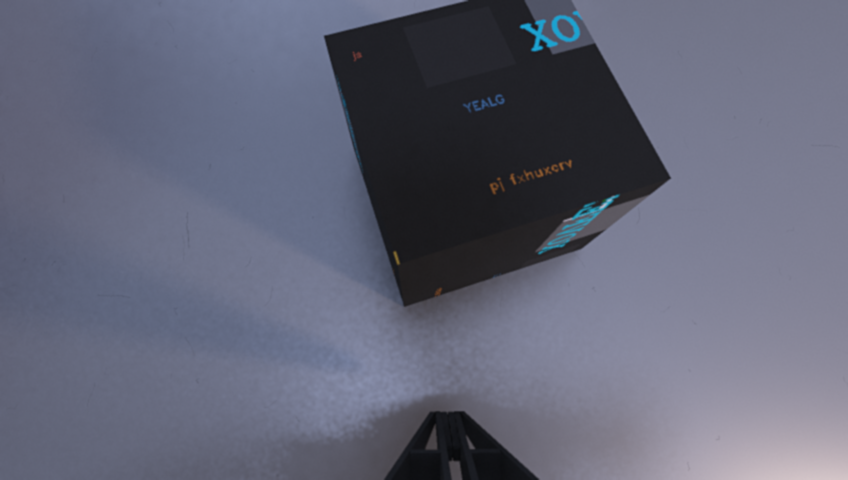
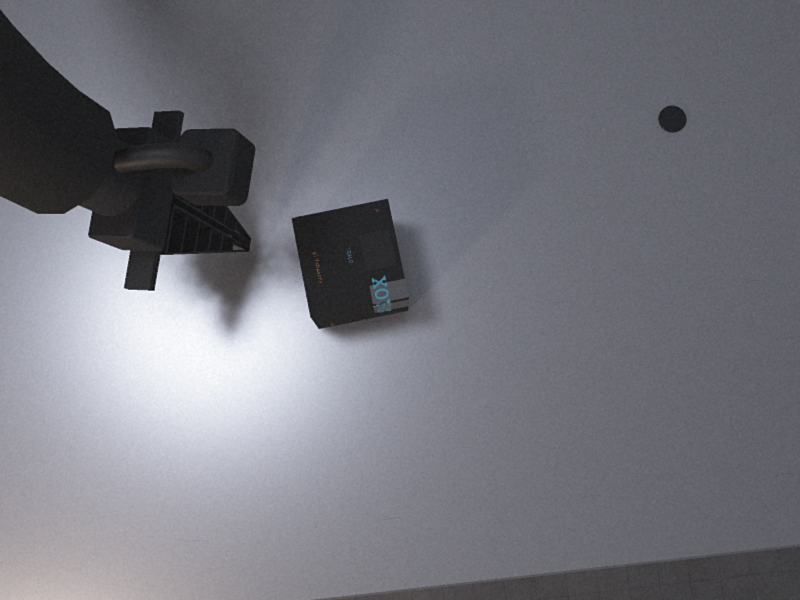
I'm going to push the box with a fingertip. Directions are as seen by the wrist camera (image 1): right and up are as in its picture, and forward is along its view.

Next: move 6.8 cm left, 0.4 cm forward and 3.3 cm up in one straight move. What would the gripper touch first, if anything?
Nothing

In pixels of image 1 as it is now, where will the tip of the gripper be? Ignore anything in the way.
[234, 310]

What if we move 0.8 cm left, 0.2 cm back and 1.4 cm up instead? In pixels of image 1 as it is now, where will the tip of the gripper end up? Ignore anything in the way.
[420, 375]

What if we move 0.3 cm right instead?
[458, 417]

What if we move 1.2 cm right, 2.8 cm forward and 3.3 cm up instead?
[475, 299]
